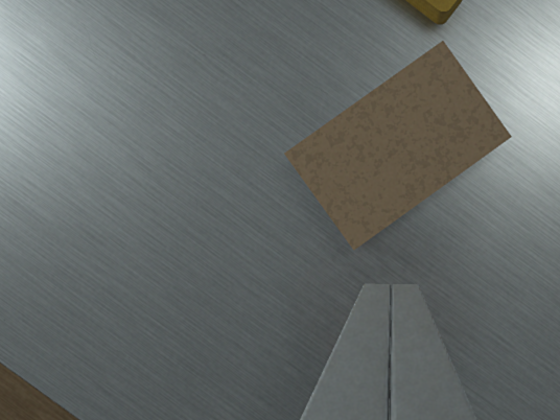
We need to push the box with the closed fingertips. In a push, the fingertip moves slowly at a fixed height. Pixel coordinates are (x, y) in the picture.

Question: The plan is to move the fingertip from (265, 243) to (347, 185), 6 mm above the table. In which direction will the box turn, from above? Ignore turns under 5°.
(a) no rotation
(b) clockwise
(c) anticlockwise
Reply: a

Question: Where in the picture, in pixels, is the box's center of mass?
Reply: (398, 147)

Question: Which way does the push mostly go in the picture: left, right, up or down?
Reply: right
